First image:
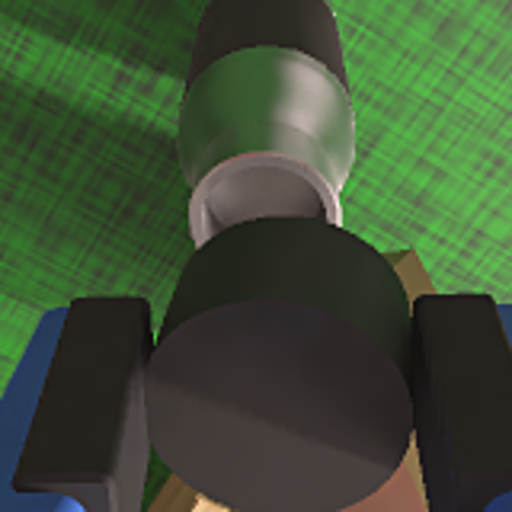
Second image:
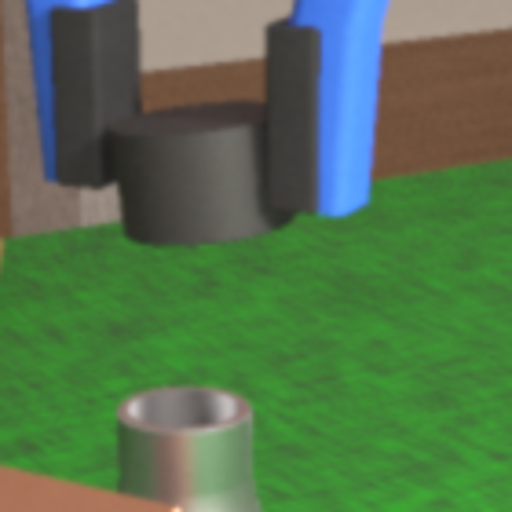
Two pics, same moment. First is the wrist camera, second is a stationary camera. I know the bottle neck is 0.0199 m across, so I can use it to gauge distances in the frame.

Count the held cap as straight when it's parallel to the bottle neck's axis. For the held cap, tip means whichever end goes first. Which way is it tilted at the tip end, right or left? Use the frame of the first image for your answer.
right

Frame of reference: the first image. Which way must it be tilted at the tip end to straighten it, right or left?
left

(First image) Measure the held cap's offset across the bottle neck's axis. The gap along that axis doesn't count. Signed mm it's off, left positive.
-3.0 mm

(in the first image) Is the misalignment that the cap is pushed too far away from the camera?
No
